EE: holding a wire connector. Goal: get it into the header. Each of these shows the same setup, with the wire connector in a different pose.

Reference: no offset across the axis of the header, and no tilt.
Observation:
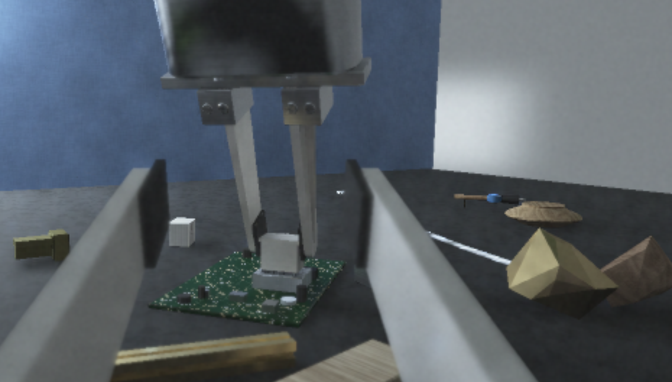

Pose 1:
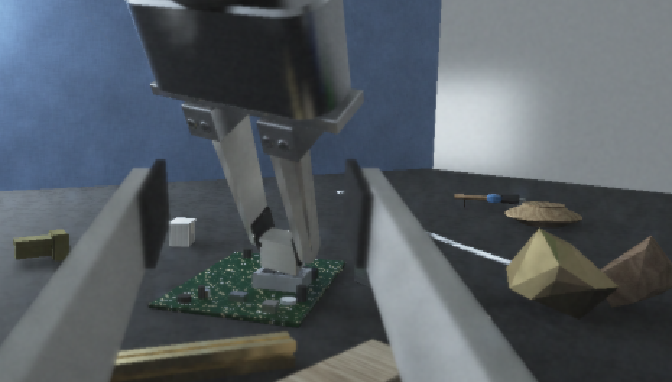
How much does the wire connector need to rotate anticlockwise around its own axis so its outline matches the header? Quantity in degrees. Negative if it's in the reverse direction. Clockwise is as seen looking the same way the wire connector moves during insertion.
7
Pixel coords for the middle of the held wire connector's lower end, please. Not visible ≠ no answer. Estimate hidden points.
(282, 265)
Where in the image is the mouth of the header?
(282, 270)
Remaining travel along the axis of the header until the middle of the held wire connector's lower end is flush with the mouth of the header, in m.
0.0031 m

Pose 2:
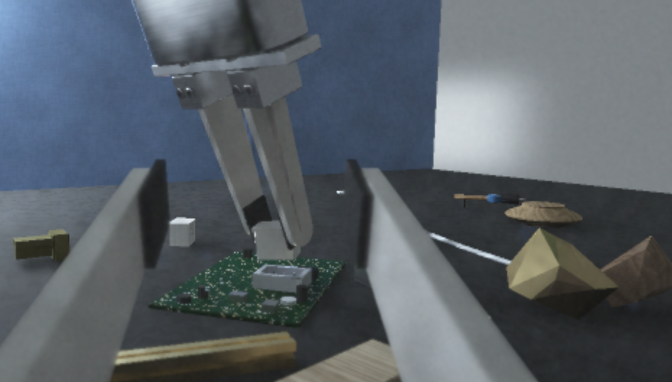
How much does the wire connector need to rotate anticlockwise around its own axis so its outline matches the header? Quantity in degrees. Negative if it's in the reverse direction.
-2
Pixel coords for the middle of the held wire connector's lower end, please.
(279, 255)
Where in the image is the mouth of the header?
(282, 270)
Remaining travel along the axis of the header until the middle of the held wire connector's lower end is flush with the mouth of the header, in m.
0.0092 m

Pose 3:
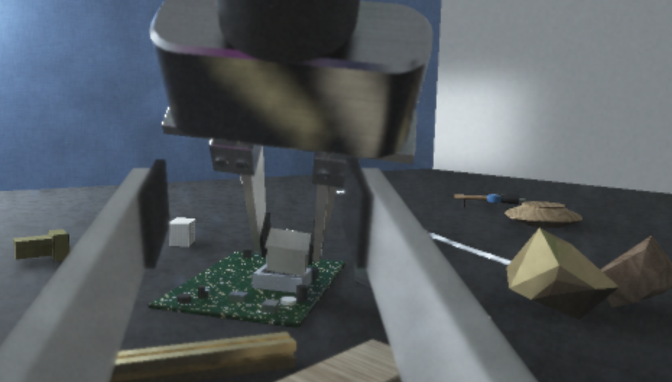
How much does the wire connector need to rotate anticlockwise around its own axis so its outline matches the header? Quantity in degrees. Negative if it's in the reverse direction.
-8
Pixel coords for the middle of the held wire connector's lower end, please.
(287, 264)
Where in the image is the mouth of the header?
(282, 270)
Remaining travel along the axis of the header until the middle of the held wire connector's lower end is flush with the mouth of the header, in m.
0.0041 m

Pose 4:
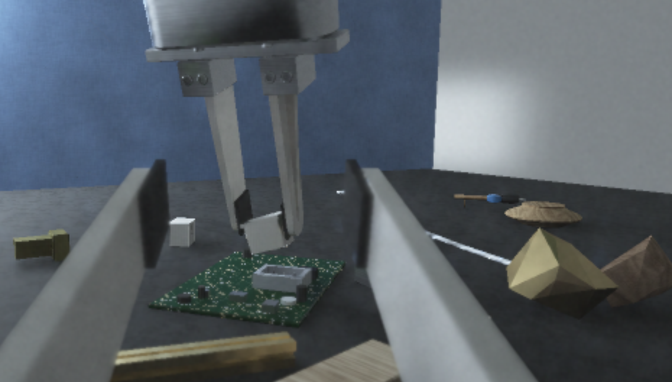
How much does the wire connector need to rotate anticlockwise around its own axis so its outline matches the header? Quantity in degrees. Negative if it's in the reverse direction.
4
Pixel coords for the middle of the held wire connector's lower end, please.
(273, 247)
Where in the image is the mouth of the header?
(282, 270)
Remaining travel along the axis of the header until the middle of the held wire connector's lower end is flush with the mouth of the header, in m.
0.0130 m

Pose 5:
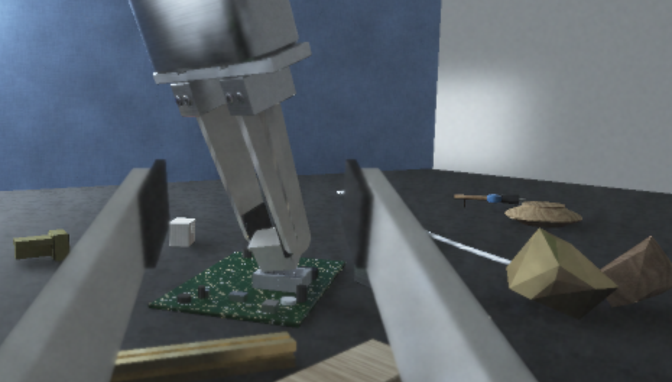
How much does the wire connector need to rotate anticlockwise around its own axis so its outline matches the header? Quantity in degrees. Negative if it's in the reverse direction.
2
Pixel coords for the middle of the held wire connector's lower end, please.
(281, 262)
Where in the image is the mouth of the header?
(282, 270)
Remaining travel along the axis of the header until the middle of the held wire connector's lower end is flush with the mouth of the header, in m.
0.0055 m

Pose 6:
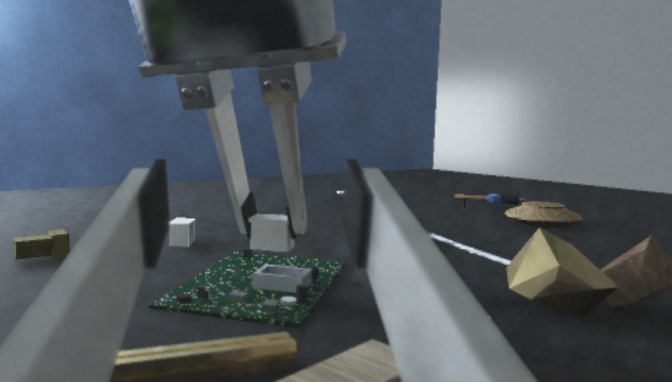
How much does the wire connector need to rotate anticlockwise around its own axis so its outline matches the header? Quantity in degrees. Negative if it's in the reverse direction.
-2
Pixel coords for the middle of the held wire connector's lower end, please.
(272, 248)
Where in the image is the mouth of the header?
(282, 270)
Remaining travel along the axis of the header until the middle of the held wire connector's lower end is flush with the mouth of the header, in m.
0.0116 m
